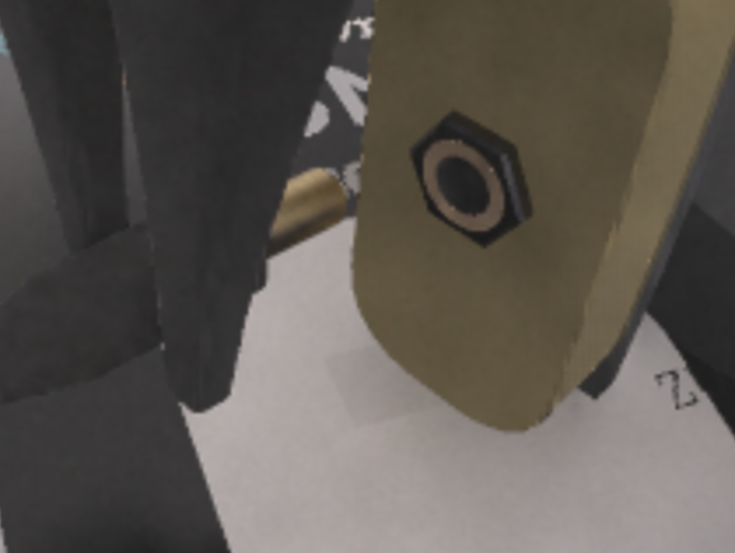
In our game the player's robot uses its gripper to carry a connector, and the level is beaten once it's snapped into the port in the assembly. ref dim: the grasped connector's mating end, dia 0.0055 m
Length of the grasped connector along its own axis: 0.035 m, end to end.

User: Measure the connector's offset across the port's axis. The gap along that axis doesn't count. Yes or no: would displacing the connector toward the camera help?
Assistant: Yes
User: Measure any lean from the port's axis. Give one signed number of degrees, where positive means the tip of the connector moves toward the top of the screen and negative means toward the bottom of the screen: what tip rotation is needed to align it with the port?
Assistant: 7
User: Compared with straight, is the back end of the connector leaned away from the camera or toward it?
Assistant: Away from the camera
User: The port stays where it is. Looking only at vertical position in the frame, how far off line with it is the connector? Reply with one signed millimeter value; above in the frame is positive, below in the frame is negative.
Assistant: +6 mm
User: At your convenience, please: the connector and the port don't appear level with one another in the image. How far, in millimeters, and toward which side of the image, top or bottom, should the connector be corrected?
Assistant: Toward the bottom, 6 mm
